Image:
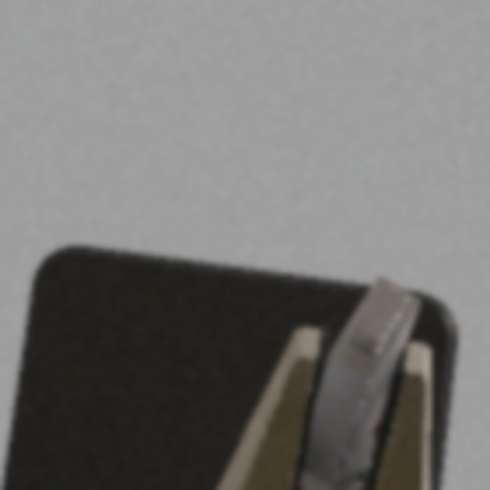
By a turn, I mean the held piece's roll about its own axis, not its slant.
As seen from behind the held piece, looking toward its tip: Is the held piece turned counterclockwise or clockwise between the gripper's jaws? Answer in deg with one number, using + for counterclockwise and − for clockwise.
+24
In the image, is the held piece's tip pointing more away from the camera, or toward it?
toward
